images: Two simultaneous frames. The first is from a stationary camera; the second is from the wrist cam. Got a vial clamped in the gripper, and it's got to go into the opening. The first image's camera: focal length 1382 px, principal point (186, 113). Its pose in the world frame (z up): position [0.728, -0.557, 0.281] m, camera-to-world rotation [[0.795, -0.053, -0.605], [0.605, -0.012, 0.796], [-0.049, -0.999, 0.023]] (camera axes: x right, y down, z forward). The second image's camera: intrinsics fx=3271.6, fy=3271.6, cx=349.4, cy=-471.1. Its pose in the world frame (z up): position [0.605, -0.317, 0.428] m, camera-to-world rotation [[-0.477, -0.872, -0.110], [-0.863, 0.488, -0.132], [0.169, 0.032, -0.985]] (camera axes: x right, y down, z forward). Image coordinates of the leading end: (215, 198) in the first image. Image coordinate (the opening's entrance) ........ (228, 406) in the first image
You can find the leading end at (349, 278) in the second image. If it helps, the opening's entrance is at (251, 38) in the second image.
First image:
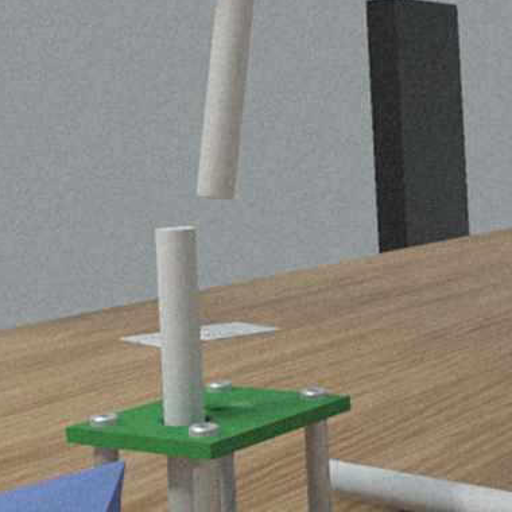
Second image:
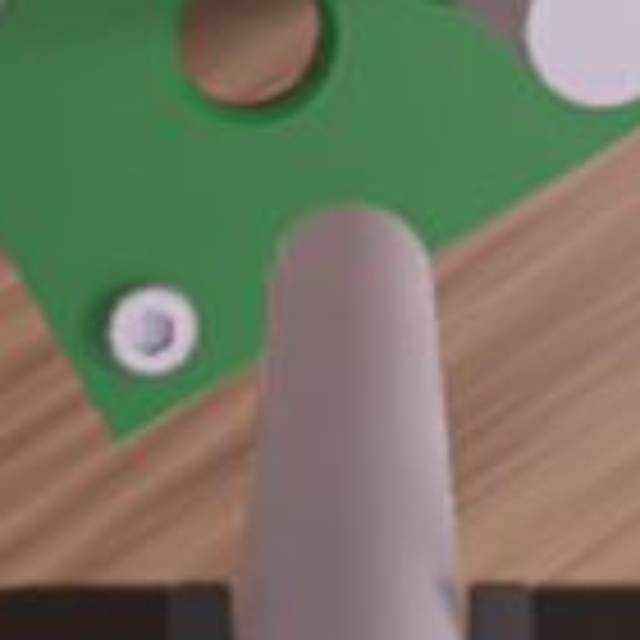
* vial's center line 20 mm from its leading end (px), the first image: (224, 104)
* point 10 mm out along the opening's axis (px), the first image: (225, 358)
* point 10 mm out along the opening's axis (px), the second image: (274, 69)
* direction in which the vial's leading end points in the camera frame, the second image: [0.00, -0.04, 1.00]
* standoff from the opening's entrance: 43.3 mm
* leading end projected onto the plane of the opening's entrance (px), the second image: (233, 100)
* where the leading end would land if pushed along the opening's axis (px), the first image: (225, 402)
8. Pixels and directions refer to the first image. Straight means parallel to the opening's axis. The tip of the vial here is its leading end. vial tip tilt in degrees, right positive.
-9
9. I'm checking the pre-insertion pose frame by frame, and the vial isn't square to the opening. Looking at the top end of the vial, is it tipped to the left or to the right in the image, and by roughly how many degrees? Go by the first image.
To the right, about 9°
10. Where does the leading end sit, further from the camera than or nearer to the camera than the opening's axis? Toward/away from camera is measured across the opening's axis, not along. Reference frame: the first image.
further
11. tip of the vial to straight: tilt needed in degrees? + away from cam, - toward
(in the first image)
+4°
